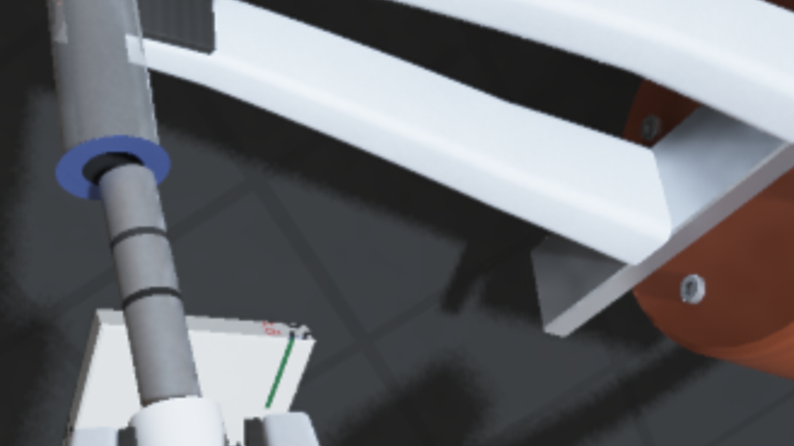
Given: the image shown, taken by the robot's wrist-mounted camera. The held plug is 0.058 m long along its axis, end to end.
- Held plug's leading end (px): [125, 174]
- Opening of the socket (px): [113, 169]
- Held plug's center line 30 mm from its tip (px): [174, 417]
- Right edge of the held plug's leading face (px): [144, 171]
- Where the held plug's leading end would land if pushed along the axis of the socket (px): [124, 167]

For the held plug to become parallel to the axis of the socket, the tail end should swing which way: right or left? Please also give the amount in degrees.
Left, 3.7 deg

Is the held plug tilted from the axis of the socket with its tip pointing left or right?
Left
